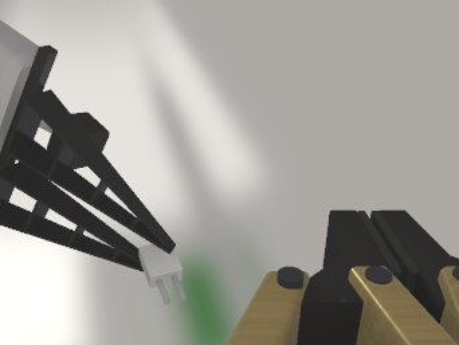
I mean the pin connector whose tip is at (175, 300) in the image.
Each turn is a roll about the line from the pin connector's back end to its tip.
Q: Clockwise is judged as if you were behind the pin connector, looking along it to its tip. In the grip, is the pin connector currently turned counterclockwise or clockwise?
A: clockwise
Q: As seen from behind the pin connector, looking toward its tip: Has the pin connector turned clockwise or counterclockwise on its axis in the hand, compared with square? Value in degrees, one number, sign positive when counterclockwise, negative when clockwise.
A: -26
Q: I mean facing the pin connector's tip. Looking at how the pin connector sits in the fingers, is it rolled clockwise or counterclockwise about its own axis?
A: counterclockwise
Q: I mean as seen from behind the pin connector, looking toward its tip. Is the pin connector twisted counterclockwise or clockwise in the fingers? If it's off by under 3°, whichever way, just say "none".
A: clockwise
